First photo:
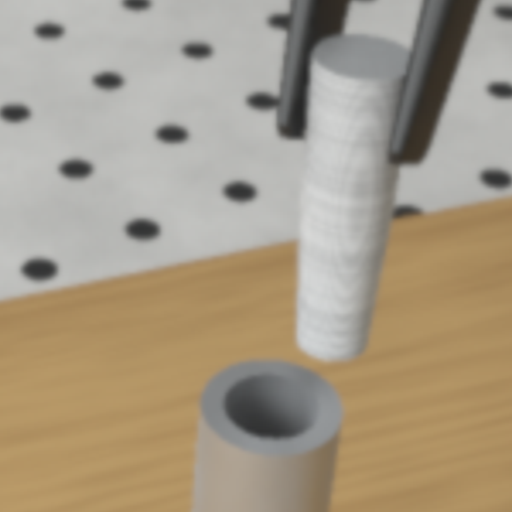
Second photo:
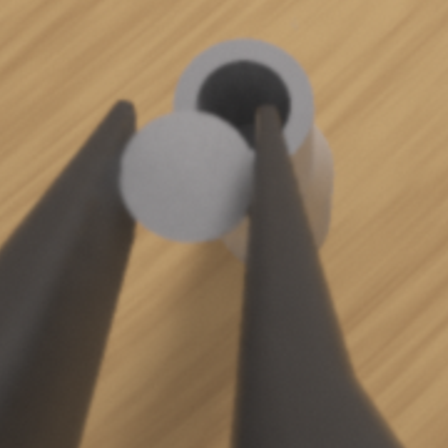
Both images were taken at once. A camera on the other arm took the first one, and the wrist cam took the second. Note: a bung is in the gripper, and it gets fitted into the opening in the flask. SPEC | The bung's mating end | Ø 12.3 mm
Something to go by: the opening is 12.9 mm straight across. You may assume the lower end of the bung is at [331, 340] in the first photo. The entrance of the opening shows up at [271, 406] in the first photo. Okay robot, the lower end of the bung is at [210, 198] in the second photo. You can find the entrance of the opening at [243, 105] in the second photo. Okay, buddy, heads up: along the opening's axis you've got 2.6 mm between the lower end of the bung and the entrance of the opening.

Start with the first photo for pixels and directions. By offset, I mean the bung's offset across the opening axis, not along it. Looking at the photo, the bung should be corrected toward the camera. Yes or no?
Yes

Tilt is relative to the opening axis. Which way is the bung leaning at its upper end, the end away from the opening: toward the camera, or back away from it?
Back away from it

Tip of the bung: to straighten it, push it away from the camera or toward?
Away
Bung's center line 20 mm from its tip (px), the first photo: [346, 215]
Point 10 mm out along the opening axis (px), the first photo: [277, 349]
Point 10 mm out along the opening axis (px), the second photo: [239, 88]
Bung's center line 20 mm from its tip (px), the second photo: [201, 189]
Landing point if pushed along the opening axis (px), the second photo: [212, 200]
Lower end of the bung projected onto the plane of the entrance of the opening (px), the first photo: [330, 354]

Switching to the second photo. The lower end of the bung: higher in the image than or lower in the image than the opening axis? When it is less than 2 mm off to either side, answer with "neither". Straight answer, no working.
Lower

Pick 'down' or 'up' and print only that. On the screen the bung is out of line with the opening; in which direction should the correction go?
up
